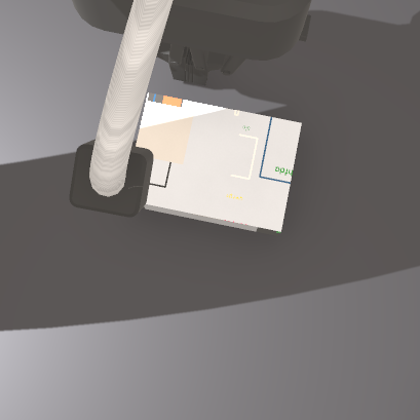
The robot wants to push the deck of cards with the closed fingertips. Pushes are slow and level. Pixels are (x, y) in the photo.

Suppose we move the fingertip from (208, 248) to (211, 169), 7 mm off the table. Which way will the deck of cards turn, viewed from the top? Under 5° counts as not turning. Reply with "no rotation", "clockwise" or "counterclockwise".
no rotation
